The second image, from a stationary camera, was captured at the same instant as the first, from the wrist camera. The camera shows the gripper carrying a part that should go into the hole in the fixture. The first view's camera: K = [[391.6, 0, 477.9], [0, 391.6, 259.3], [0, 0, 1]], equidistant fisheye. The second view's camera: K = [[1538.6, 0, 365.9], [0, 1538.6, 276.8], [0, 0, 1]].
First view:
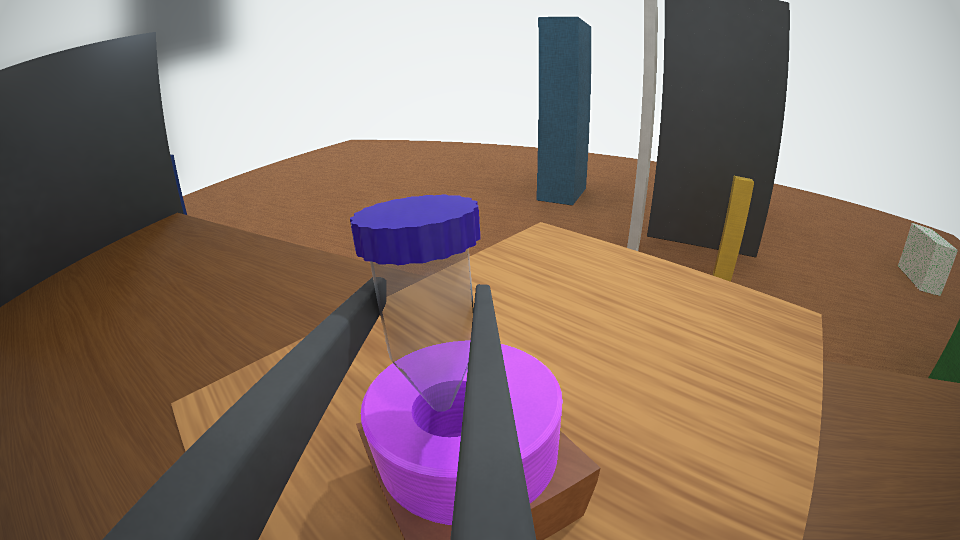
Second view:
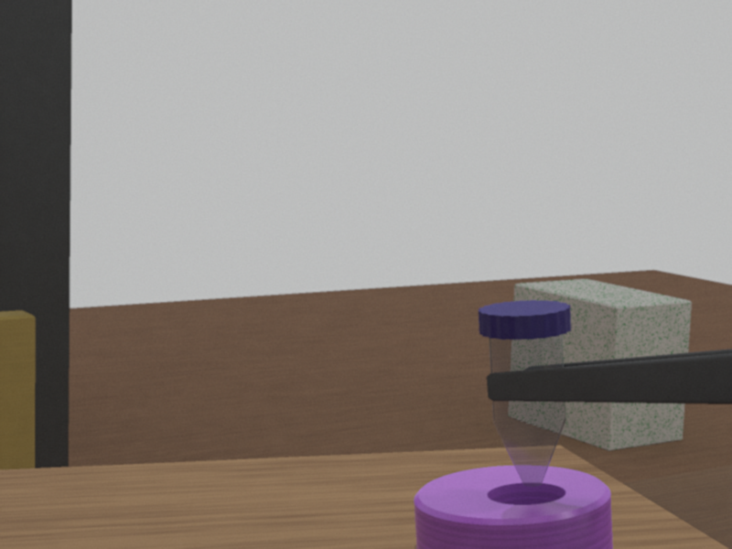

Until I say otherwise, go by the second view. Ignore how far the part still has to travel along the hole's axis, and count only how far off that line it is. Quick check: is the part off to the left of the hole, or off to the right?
It's off to the right.
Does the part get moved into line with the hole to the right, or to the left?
left
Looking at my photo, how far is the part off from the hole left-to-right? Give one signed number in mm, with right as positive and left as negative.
+2 mm
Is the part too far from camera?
No
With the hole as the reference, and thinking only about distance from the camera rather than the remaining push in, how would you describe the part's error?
Closer to the camera than the target
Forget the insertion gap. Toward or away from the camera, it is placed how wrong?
Too much toward the camera
